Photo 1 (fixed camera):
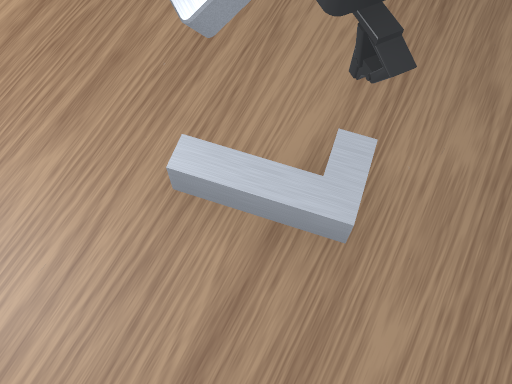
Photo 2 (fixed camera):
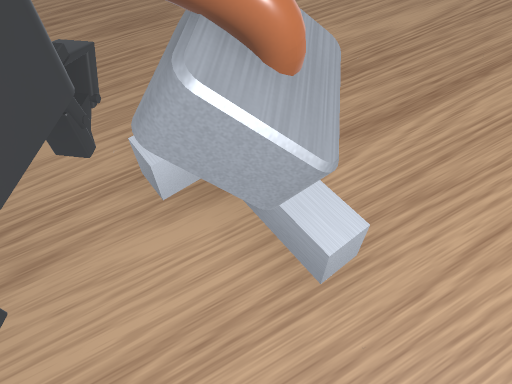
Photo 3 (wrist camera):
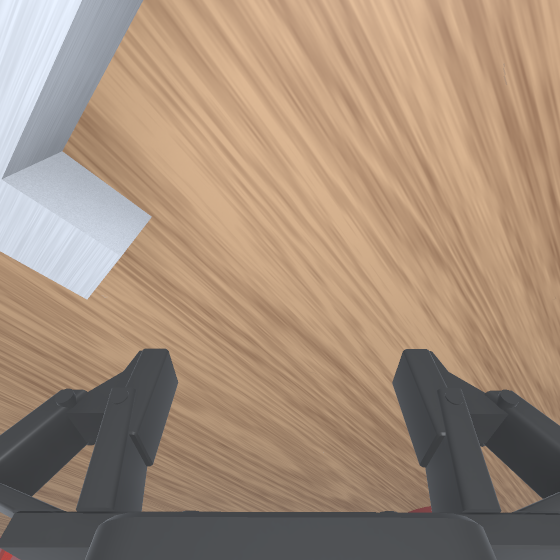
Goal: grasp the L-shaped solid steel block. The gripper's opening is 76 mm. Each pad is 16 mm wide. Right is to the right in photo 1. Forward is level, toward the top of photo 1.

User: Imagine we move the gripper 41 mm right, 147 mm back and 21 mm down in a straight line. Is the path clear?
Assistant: Yes
